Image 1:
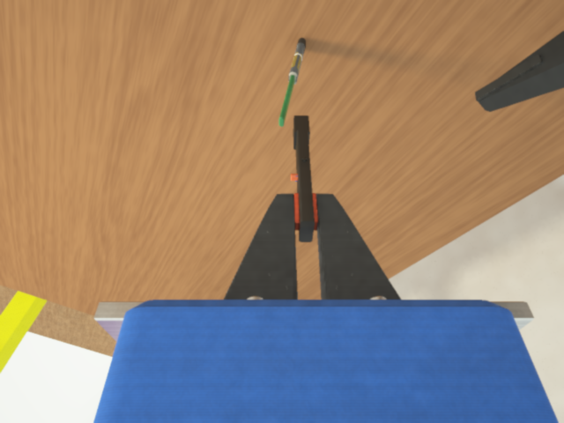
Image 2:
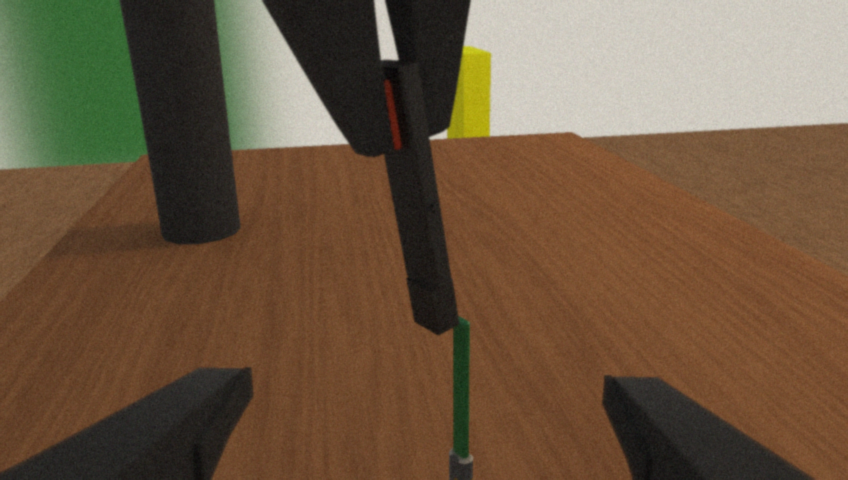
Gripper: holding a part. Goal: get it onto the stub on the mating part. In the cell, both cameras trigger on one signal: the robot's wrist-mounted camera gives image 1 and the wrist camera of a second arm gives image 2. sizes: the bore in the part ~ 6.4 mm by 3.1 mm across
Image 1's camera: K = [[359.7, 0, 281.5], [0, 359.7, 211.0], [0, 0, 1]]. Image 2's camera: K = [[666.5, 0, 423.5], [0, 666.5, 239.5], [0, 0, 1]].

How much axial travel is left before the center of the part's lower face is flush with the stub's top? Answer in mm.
3.3 mm
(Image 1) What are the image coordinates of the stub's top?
[281, 122]
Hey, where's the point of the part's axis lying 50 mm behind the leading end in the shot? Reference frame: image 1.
[304, 196]
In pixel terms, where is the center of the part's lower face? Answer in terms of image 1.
[300, 124]
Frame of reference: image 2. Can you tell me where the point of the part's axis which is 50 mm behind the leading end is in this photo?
[405, 142]
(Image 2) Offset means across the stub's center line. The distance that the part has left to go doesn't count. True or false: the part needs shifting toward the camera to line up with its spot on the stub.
False
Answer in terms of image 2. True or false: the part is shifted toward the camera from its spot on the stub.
True
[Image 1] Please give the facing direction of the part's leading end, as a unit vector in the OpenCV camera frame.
[0.00, -0.77, 0.64]
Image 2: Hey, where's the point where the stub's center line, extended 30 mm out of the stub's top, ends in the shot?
[461, 217]
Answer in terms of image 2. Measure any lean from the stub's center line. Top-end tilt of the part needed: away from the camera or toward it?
The top end needs tilting 4° away from the camera.
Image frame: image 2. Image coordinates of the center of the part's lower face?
[436, 323]
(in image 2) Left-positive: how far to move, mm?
-6.7 mm
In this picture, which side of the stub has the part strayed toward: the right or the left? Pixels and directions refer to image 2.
It has strayed toward the left.
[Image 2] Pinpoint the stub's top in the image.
[461, 319]
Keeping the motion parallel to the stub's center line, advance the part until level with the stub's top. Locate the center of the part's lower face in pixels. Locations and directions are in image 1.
[301, 120]
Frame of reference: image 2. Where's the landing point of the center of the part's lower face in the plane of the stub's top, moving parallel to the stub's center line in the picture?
[436, 334]
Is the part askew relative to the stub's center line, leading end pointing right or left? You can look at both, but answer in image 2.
right
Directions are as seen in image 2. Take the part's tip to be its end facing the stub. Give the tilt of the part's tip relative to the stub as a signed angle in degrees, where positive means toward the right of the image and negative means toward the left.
+8°
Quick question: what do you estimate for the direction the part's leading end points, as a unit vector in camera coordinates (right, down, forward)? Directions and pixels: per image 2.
[0.16, 0.90, 0.41]
